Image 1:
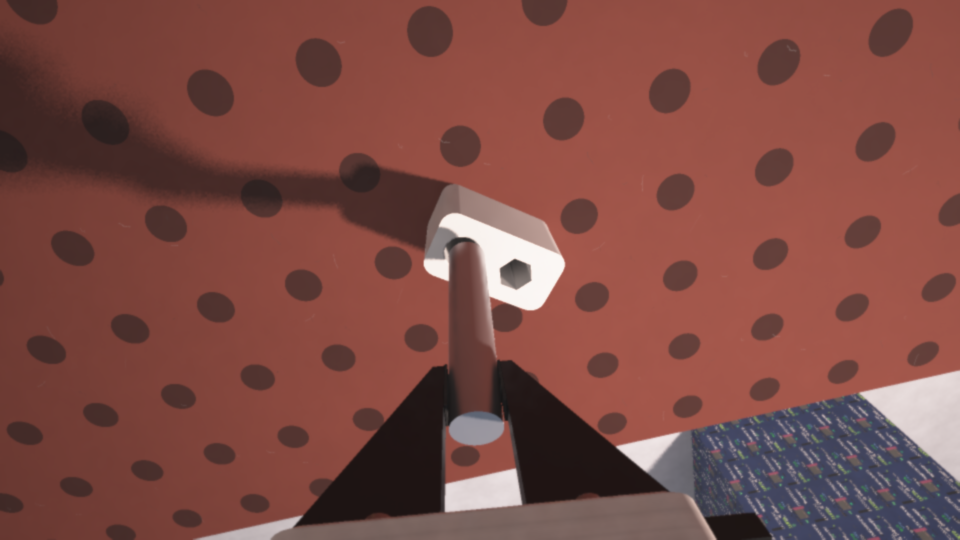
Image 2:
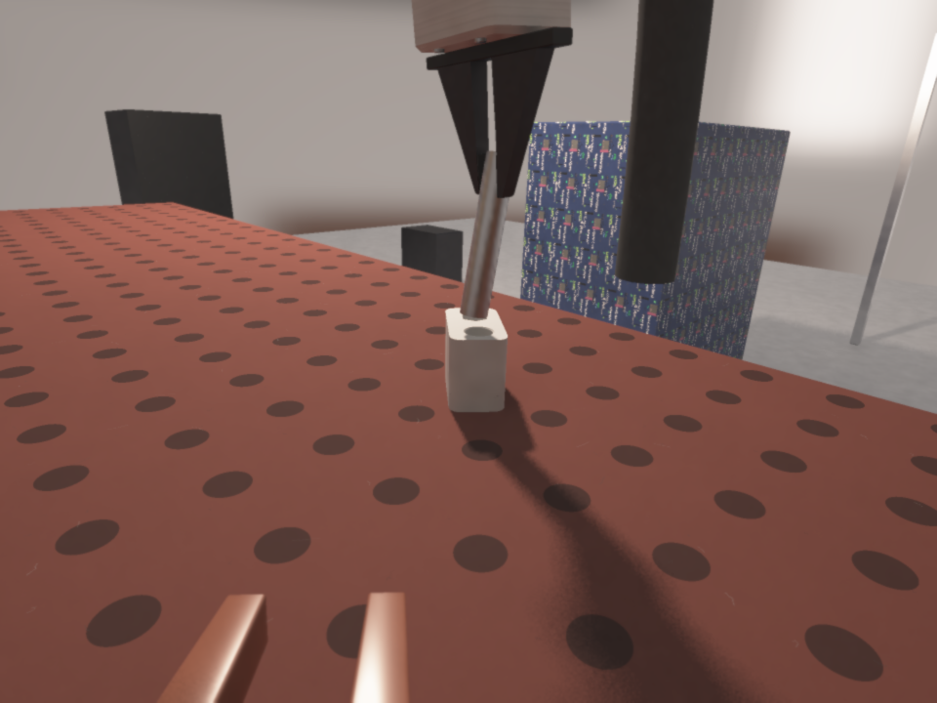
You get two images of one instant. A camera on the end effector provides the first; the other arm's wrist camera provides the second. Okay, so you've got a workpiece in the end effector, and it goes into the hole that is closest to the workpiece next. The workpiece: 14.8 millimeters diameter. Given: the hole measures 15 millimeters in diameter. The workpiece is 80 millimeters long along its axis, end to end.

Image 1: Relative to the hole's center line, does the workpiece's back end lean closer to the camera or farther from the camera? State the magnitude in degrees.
farther, 9°
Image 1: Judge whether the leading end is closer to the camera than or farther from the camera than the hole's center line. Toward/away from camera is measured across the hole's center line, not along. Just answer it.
closer
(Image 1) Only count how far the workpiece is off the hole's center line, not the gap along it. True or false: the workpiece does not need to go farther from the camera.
False
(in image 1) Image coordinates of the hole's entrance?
(462, 253)
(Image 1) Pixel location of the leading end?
(466, 257)
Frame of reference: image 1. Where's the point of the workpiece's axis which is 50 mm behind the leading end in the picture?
(471, 347)
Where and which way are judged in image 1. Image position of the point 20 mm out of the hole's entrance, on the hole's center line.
(463, 275)
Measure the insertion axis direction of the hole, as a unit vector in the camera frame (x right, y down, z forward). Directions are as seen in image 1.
[-0.06, -0.45, 0.89]
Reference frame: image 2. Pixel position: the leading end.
(473, 314)
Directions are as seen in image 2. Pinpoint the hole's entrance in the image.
(478, 331)
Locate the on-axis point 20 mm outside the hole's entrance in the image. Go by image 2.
(480, 294)
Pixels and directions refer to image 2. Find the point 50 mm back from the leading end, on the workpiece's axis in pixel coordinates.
(490, 217)
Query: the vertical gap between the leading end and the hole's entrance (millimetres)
9 mm
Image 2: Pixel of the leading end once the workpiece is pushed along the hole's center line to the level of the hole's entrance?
(473, 331)
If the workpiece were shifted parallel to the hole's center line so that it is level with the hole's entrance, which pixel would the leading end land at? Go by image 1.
(465, 248)
